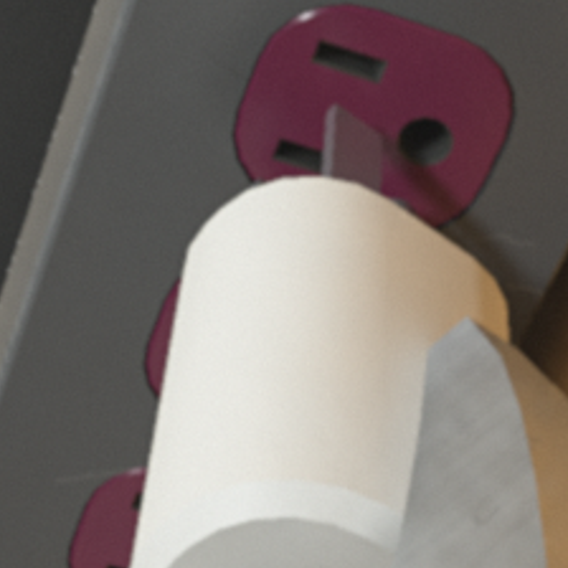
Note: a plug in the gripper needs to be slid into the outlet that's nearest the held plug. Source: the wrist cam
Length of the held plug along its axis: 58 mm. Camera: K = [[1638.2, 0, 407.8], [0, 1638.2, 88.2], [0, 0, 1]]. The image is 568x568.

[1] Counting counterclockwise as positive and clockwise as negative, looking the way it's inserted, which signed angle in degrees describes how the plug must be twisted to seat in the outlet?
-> 19.9°
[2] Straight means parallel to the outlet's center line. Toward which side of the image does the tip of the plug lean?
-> Right
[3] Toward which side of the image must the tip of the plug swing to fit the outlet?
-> Left
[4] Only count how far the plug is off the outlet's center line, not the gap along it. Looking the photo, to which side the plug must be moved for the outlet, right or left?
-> Right
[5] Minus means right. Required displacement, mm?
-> -2 mm
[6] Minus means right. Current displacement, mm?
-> 2 mm
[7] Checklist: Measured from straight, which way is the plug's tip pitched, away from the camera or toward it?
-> The tip is pitched 4.5° toward the camera.
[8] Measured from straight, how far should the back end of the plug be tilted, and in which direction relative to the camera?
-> 4.5°, toward the camera
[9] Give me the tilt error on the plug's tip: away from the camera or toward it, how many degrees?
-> Toward the camera, 4.5°
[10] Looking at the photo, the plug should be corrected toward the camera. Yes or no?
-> Yes
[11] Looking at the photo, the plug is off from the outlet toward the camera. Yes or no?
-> No
